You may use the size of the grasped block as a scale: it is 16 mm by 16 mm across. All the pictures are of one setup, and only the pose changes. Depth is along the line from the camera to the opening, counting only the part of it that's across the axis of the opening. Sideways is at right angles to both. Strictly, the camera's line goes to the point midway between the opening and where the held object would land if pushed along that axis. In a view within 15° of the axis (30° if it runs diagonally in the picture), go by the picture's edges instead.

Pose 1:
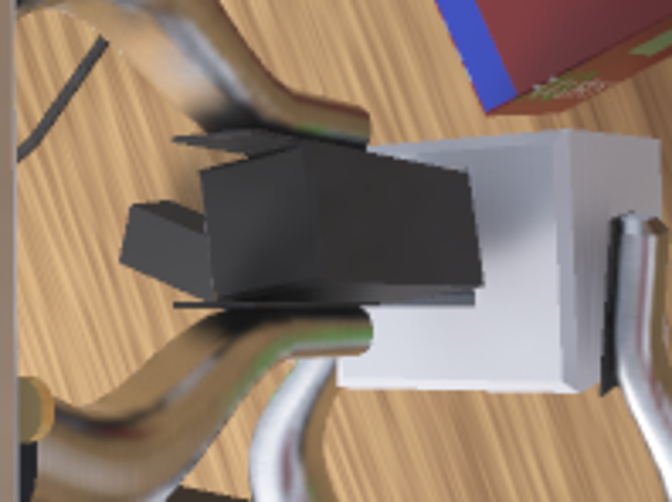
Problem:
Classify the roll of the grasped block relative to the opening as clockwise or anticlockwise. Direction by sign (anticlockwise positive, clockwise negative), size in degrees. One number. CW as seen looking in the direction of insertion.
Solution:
8
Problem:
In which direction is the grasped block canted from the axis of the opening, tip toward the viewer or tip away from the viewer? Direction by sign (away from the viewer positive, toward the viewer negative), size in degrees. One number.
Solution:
-3
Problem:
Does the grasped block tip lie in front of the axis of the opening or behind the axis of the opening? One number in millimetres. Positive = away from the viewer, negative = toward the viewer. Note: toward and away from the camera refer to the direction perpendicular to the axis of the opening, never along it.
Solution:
-4.6
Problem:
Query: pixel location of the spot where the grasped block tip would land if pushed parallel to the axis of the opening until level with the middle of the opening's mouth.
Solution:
[436, 239]
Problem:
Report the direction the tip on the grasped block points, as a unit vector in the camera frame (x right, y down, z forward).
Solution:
[0.53, 0.00, 0.85]

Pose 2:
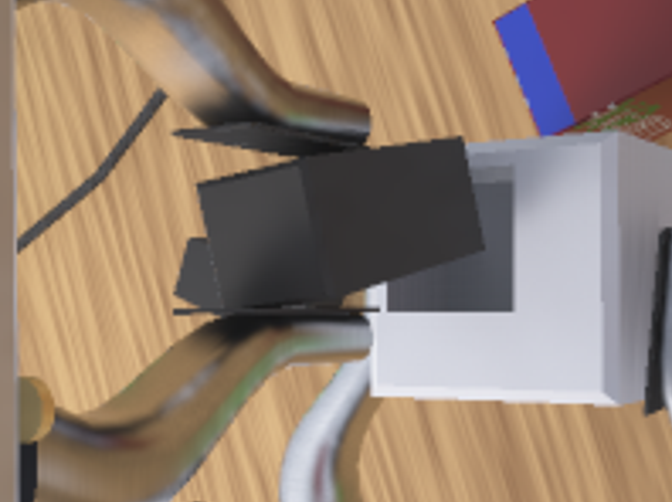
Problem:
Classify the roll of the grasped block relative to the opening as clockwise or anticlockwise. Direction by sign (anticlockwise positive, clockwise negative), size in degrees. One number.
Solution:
7
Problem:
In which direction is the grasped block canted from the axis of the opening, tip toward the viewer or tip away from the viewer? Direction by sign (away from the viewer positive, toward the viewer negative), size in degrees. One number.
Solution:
2
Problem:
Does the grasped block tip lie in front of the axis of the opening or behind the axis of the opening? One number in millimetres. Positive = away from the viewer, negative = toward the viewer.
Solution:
3.5
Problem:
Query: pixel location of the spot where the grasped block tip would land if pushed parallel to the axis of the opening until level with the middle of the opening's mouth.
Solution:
[431, 203]
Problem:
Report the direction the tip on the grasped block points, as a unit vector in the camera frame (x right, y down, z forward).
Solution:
[0.51, -0.18, 0.84]

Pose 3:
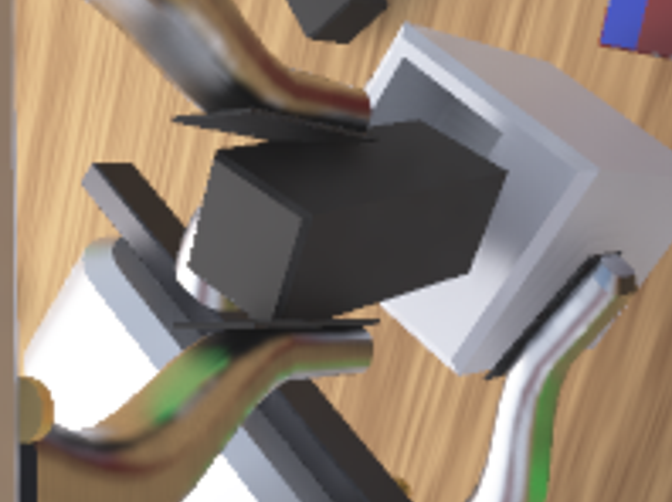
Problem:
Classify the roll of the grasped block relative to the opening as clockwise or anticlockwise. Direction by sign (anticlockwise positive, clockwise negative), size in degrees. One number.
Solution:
8
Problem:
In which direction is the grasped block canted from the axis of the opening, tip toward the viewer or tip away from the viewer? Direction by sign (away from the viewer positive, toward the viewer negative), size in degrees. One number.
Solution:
-5
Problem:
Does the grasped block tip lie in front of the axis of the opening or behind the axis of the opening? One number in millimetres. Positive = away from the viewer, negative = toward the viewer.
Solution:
-8.0
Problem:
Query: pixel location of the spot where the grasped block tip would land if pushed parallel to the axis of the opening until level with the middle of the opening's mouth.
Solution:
[460, 196]
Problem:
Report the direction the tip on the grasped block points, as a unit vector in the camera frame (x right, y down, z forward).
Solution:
[0.64, -0.21, 0.74]

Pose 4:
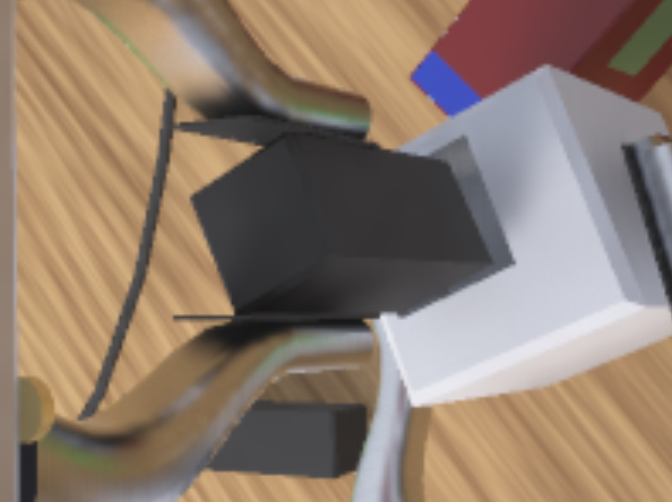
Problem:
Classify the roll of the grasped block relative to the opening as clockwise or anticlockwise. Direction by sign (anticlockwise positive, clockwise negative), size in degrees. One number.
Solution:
3
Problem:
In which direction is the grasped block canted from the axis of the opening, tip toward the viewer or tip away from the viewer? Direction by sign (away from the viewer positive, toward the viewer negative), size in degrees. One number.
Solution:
1
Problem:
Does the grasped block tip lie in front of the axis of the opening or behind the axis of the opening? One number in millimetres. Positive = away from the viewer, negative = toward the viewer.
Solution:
-0.9
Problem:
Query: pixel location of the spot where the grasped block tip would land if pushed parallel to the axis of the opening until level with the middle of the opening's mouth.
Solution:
[436, 239]
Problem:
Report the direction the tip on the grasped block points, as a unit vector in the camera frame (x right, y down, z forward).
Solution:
[0.52, -0.01, 0.86]

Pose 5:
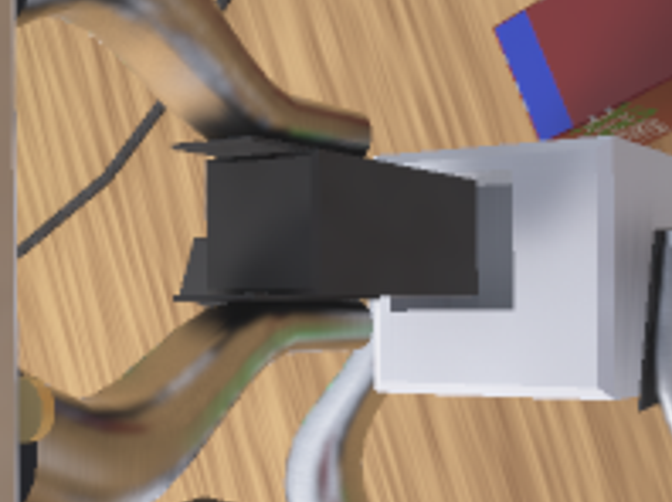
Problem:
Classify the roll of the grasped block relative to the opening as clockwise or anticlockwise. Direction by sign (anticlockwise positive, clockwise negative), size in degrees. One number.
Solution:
0
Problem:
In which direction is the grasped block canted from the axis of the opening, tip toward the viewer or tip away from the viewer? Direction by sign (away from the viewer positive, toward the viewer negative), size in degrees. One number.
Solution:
0
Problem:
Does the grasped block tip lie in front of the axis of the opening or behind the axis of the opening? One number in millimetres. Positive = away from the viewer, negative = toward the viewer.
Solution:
0.0
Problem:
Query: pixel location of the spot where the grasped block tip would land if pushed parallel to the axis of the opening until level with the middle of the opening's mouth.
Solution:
[450, 242]
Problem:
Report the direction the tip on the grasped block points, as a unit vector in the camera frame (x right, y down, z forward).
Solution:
[0.53, 0.00, 0.85]

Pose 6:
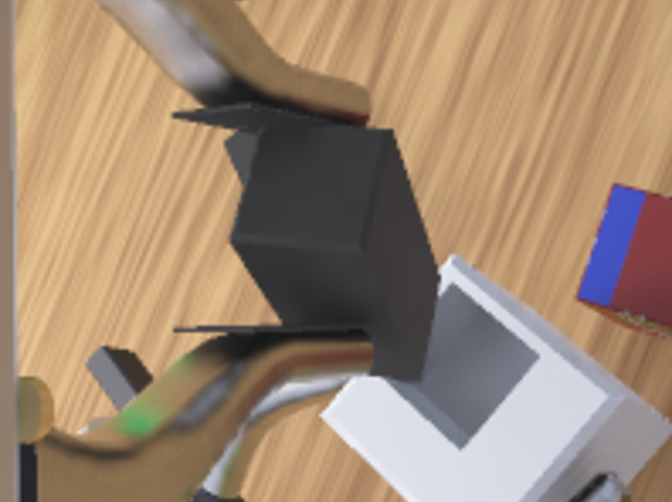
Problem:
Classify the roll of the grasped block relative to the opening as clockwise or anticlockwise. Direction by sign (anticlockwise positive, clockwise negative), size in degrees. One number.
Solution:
35
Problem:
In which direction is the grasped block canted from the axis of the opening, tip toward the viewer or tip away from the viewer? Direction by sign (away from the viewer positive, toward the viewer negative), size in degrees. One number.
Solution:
4
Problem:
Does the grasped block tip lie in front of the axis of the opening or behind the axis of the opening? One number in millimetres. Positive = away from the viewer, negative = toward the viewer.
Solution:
2.1
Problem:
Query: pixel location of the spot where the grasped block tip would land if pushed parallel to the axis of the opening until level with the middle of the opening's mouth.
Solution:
[447, 357]
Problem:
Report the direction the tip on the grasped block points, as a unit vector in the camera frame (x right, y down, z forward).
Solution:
[0.20, 0.41, 0.89]
